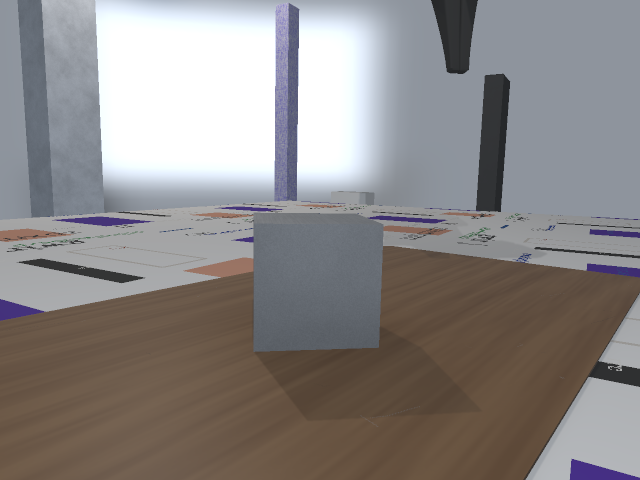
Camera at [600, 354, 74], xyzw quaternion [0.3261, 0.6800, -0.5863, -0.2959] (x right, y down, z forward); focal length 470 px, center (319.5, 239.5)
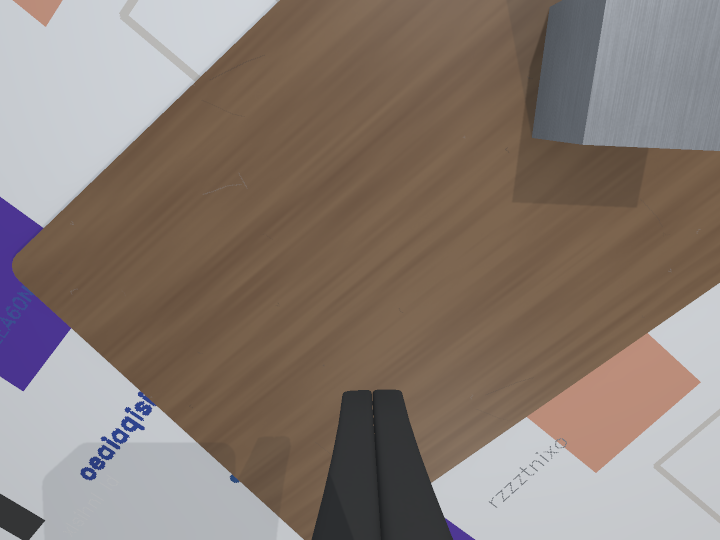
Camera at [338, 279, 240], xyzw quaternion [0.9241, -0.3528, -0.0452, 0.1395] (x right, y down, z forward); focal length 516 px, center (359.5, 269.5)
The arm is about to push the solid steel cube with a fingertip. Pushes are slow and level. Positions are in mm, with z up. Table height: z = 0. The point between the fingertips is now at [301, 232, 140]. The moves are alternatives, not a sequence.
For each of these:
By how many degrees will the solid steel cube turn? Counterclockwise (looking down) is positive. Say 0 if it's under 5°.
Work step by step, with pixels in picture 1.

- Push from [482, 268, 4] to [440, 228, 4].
Center of mass: [311, 274]
Path: [327, 388] to [313, 330]
The line of the push goes through the center of mass.
That leaves almost no lever to turn it.
Answer: 0

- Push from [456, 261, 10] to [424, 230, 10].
Center of mass: [311, 274]
Path: [356, 344] to [338, 310]
Looking along the push, its line passes 13 mm right of the center of mass.
Pushing on the right turns it counterclockwise.
Answer: 15
